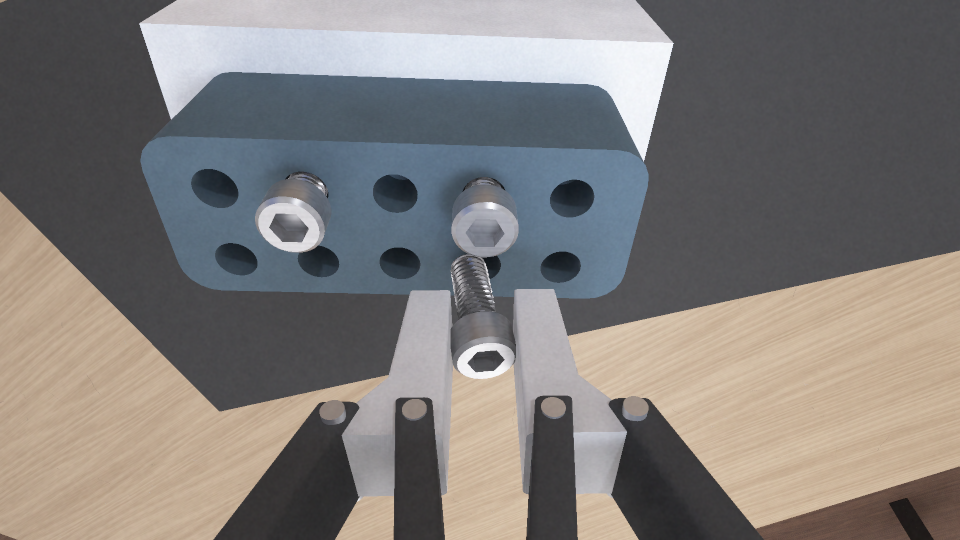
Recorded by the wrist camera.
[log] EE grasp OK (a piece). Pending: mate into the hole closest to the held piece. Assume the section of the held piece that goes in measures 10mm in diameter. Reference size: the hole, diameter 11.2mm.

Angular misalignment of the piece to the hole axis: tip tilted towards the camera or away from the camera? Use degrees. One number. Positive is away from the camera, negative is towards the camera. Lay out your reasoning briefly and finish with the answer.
If it were straight, the piece would be seen about 39° from end-on
It's seen about 44° from end-on
Its tail end leans 44 - 39 = 5° away from the camera, so its tip points towards the camera
So: -5

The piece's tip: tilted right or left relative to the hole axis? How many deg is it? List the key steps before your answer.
Tip at (468, 266)
30 mm back along its center line: (484, 352)
If it were straight, that would be at (467, 347)
The difference has a component of 17.4 px right
At about 4.27 px/mm, that's 17.4 / 4.27 = 4.1 mm
Its tail end leans asin(4.1 / 30) = 8° that way, so its tip points left
So: left, 8 degrees

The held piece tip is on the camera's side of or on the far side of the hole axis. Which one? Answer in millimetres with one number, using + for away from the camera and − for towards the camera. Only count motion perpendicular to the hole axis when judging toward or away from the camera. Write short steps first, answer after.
Tip at (468, 266), hole at (480, 265)
Gap along the axis ≈ 0.9 mm
Pushed straight in, it lands at (468, 264)
Its miss has a component of 1.3 px towards the camera
Scale that way ≈ 2.83 px/mm
Offset = 1.3 / 2.83 = 0.5 mm
So: -0.5

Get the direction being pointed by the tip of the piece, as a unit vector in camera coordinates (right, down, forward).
[-0.14, -0.68, 0.71]

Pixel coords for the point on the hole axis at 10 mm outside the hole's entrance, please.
(481, 289)

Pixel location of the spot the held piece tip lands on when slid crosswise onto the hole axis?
(480, 267)

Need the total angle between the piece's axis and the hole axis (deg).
9 degrees
